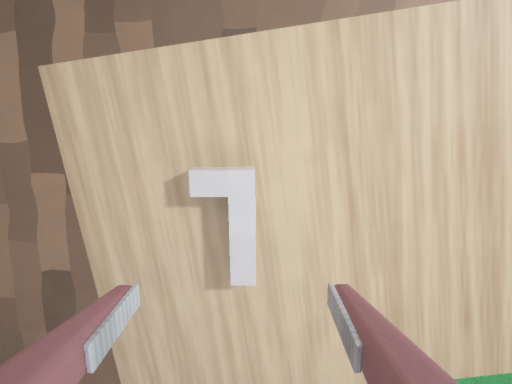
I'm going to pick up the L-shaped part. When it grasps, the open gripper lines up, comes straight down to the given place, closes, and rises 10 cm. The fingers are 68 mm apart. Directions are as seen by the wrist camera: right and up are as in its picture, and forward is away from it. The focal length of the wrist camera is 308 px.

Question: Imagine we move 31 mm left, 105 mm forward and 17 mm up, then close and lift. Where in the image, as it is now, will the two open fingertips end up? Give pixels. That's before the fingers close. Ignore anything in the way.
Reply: (152, 221) and (249, 220)

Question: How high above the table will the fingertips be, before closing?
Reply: 11 mm

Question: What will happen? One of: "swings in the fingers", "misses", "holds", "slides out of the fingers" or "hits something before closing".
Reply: hits something before closing

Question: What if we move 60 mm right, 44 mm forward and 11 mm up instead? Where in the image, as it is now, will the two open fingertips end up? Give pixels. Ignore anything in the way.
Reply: (291, 243) and (426, 242)

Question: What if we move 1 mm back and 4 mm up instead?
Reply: (138, 283) and (328, 283)

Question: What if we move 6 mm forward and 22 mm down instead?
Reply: (146, 346) and (323, 346)
